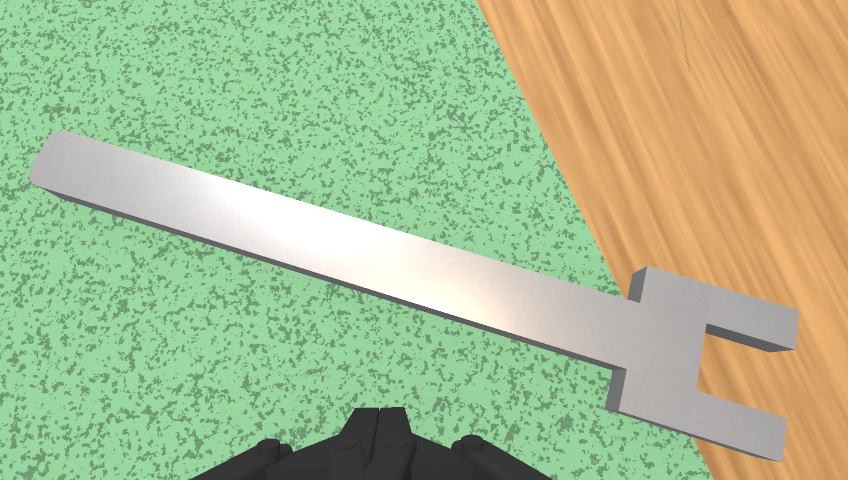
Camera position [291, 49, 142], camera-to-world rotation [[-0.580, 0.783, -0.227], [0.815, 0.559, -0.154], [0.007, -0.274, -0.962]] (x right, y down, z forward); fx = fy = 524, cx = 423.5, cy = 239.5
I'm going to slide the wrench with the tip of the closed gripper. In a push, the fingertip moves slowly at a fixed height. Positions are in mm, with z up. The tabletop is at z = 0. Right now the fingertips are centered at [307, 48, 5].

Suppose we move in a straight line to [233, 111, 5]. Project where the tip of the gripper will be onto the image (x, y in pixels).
[743, 344]

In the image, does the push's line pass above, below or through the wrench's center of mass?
Below it

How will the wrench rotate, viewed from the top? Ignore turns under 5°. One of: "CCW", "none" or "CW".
CCW
